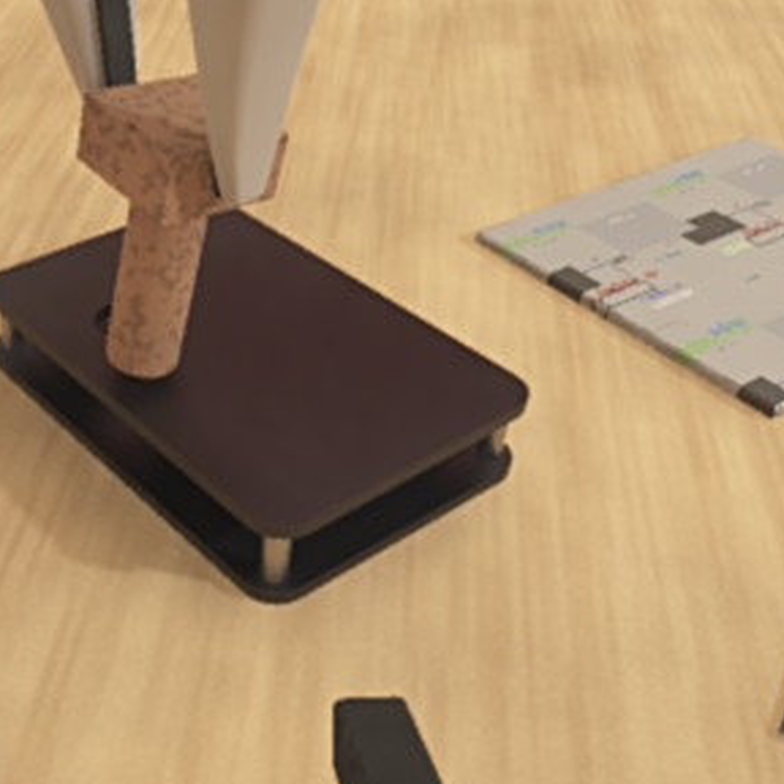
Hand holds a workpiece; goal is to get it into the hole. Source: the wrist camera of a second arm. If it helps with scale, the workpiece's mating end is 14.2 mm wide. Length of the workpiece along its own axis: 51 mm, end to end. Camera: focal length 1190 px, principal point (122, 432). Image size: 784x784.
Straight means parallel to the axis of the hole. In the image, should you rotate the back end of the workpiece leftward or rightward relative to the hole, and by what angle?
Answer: Leftward, 8°
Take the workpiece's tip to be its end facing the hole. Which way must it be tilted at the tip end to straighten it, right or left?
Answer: right
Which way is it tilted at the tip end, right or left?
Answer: left
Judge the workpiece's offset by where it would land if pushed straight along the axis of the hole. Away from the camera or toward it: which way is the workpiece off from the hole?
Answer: toward
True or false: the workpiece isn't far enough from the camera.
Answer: True
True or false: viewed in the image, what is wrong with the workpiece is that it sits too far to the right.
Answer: True
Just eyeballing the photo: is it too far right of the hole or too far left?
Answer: It's too far right.
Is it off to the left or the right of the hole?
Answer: right
